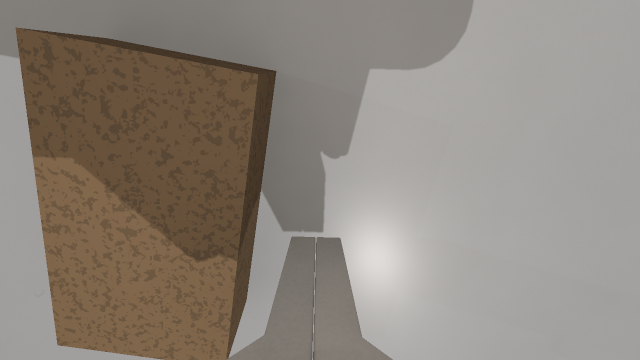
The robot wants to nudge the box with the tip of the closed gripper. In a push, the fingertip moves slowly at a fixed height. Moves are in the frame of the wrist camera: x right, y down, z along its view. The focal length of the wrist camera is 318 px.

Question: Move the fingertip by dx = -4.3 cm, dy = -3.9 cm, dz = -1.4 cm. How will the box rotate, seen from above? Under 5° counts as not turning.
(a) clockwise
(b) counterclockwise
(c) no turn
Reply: b

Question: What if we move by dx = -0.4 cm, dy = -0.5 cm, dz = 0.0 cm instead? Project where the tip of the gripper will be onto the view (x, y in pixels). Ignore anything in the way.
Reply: (302, 251)
